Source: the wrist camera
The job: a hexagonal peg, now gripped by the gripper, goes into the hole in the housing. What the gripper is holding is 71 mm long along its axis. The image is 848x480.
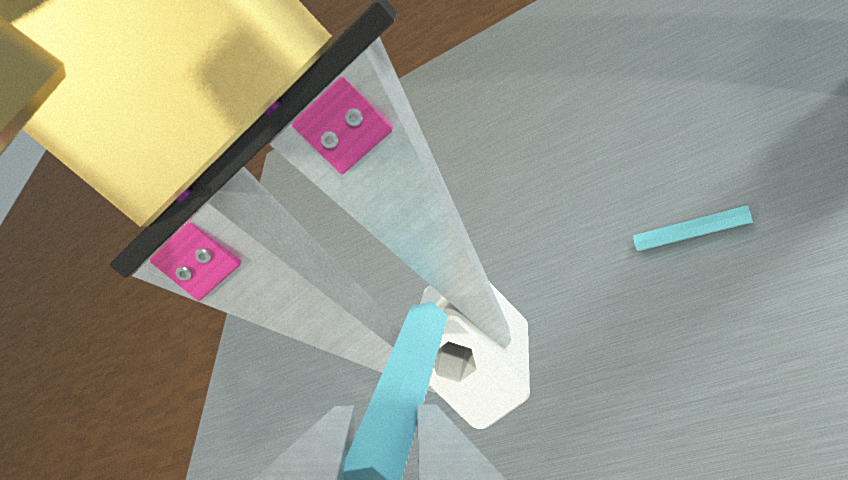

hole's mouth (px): (453,362)
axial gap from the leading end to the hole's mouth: 2.9 mm

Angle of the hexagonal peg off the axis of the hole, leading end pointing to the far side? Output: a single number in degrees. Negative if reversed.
2
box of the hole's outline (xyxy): [431, 341, 476, 381]
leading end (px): (427,320)
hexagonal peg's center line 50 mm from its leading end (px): (390,424)
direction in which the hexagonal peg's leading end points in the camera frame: [0.16, -0.30, 0.94]

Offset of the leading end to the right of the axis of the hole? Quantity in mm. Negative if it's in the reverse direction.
-10.1

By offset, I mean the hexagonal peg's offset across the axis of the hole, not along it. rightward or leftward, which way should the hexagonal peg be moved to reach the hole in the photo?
rightward
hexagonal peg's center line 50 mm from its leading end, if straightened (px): (393,433)

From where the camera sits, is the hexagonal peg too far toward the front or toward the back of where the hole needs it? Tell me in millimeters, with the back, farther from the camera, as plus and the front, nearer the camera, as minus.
-12.8 mm

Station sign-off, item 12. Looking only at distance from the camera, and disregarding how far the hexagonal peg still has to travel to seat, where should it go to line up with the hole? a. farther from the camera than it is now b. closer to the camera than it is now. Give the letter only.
a
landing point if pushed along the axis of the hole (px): (428,315)
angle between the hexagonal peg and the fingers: 11°

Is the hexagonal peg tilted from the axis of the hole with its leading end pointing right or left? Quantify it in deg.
right, 1°
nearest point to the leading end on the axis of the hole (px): (452,367)
